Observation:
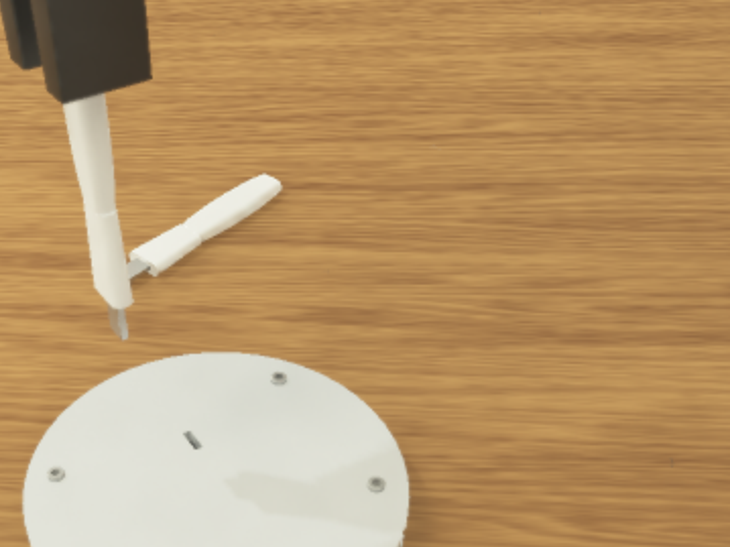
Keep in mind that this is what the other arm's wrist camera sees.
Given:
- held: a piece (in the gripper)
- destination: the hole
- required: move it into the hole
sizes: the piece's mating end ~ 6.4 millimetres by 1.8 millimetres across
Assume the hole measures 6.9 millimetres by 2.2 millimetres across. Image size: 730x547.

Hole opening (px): (192, 440)
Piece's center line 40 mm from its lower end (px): (93, 162)
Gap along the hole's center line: 0.0416 m
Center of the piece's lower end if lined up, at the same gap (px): (184, 312)
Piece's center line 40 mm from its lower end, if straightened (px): (99, 173)
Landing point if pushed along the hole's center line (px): (136, 459)

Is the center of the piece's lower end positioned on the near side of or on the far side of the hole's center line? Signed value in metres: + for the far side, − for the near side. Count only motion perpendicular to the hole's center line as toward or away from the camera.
-0.0047

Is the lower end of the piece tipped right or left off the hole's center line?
Right

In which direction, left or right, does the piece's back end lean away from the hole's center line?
Left

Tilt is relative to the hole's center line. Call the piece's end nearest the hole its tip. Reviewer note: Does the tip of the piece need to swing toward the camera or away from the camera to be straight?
The tip needs to swing 6.8° away from the camera.

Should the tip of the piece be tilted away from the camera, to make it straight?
Yes

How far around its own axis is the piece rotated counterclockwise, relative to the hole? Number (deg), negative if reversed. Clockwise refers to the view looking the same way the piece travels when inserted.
-2.1

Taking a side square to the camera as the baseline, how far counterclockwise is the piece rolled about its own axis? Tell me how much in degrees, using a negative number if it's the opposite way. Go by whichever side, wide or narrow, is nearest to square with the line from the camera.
18.5
